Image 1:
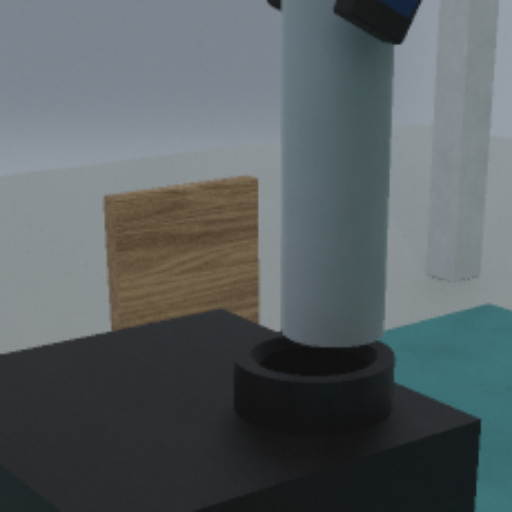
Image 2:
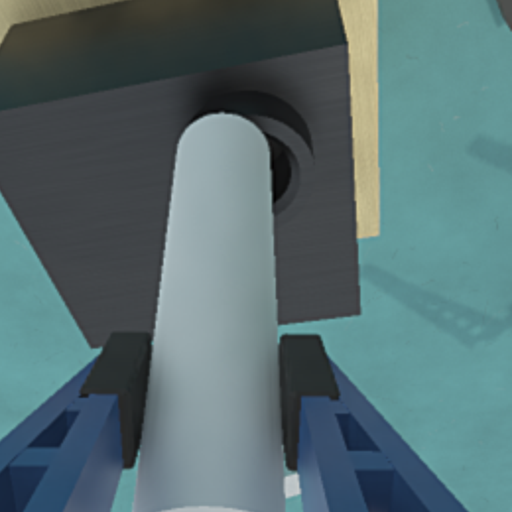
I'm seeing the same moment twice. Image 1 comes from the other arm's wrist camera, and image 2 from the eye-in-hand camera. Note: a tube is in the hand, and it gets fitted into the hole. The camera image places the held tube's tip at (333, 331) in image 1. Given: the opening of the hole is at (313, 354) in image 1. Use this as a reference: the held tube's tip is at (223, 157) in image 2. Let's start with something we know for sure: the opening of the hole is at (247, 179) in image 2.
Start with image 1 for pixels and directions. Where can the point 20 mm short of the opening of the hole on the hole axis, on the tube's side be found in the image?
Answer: (315, 245)
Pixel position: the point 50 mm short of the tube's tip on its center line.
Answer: (338, 49)
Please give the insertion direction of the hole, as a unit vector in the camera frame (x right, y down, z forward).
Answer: [-0.01, 0.91, 0.40]
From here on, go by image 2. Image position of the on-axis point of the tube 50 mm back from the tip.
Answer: (216, 339)
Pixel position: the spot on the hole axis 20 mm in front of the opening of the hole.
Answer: (247, 239)
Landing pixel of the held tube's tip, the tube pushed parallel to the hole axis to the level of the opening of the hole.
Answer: (223, 152)
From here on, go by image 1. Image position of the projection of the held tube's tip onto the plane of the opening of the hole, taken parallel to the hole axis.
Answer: (332, 341)
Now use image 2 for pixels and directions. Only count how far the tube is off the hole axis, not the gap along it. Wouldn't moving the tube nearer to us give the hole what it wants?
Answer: No
